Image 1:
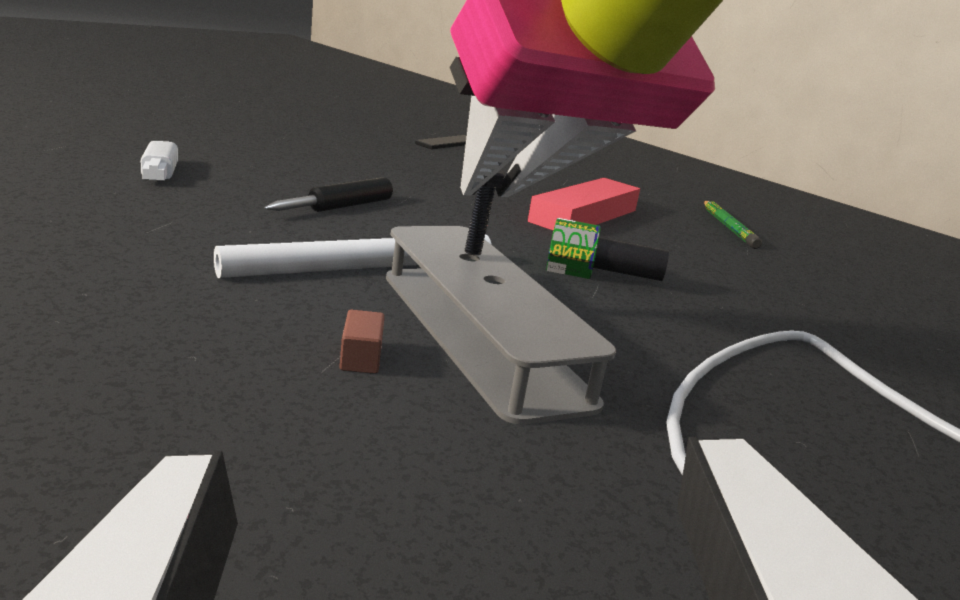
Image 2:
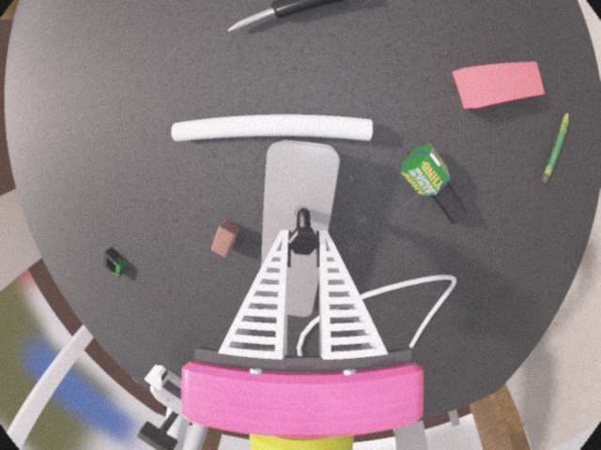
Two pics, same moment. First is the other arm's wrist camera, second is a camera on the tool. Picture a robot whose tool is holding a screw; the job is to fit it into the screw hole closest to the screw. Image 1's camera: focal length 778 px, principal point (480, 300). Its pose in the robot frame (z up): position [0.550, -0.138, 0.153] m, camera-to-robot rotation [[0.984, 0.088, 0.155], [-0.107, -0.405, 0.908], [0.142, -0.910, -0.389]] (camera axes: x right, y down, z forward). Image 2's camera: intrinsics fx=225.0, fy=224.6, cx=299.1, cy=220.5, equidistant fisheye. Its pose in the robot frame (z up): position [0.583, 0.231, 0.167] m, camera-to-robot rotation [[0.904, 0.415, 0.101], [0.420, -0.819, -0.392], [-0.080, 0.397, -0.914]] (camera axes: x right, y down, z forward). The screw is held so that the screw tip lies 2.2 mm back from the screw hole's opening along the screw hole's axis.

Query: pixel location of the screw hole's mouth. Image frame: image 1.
(469, 257)
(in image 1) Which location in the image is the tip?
(472, 252)
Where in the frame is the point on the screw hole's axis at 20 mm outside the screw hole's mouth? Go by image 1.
(475, 214)
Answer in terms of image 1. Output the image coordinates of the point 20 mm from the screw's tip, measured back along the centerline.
(482, 209)
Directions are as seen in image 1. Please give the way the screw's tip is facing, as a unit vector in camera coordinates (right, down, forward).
[-0.20, 0.91, 0.37]
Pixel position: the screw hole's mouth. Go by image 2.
(301, 212)
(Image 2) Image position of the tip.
(303, 213)
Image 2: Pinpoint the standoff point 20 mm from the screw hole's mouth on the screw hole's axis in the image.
(299, 225)
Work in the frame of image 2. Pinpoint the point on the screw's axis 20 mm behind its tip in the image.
(303, 227)
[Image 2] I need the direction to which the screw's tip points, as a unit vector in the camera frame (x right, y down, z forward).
[0.02, -0.41, 0.91]
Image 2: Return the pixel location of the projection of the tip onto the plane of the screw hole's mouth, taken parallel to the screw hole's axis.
(303, 212)
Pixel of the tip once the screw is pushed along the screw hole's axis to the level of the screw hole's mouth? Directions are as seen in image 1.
(472, 257)
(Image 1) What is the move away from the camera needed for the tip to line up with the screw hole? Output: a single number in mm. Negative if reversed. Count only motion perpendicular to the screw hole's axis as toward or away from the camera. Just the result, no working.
-0.7
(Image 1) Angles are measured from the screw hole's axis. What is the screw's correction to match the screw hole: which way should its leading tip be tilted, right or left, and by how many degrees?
Right, 3 degrees
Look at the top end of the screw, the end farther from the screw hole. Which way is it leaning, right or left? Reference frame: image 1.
Right
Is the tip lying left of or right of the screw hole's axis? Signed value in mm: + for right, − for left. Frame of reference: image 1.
1.1
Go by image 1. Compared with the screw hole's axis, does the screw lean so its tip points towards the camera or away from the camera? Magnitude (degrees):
1 deg towards
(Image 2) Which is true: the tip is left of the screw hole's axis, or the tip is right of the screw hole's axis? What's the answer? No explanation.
Right
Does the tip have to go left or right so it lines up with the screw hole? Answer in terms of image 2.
Left
